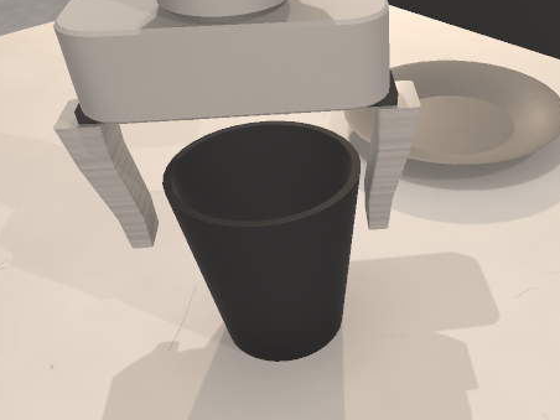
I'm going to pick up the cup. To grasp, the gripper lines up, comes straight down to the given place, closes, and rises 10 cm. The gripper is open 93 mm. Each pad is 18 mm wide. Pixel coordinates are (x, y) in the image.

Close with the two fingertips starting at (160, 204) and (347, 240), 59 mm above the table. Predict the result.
A finger hits the cup on the way in.
